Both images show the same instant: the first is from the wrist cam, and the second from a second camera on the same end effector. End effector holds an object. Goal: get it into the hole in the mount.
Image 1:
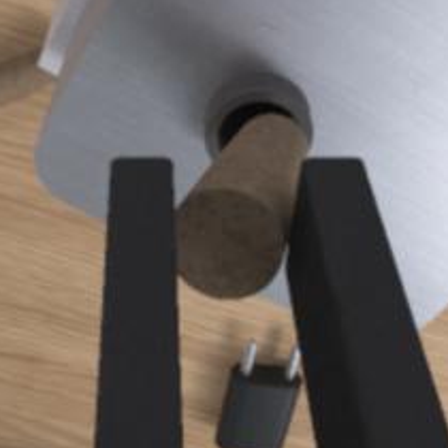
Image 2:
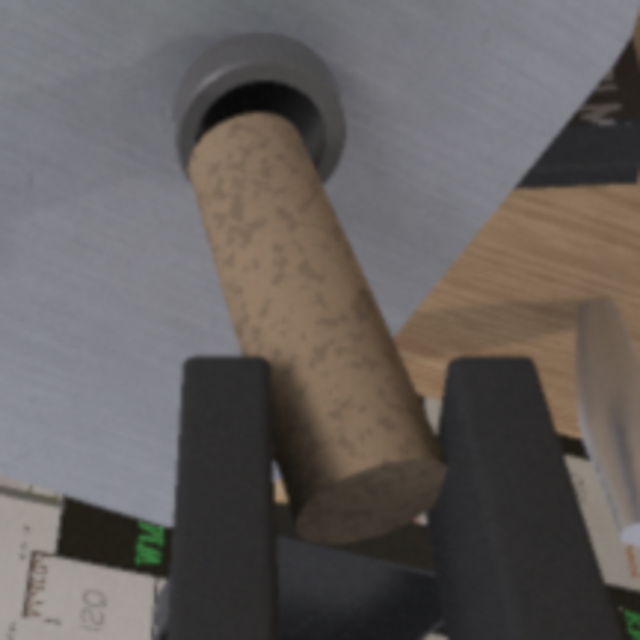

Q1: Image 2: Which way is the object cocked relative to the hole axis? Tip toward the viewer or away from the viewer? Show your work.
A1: If it were straight, the object would be seen about 31° from end-on
It's seen about 48° from end-on
Its tail end leans 48 - 31 = 17° away from the viewer, so its tip points toward the viewer
=> Toward
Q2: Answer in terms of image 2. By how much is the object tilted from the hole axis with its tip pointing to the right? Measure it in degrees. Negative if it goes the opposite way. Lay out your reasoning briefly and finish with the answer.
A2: Tip at [244, 159]
30 mm back along its center line: [338, 406]
If it were straight, that would be at [268, 355]
The difference has a component of 63.5 px to the right
At about 11.78 px/mm, that's 63.5 / 11.78 = 5.4 mm
Its tail end leans asin(5.4 / 30) = 10° that way, so its tip points to the left
=> -10
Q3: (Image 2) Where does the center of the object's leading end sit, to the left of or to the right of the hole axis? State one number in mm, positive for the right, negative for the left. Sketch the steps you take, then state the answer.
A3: Tip at [244, 159], hole at [261, 142]
Gap along the axis ≈ 3.4 mm
Pushed straight in, it lands at [242, 141]
Its miss has a component of 18.2 px to the left
Scale that way ≈ 9.81 px/mm
Offset = 18.2 / 9.81 = 1.9 mm
=> -1.9
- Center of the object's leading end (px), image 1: [271, 150]
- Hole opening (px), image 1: [258, 138]
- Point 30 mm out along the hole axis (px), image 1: [268, 254]
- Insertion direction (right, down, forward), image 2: [-0.06, -0.73, 0.68]
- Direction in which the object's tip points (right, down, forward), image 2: [-0.27, -0.86, 0.44]
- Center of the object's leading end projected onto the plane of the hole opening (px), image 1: [270, 139]
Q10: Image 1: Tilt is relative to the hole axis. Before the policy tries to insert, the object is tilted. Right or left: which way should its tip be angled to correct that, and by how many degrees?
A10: Left, 10 degrees
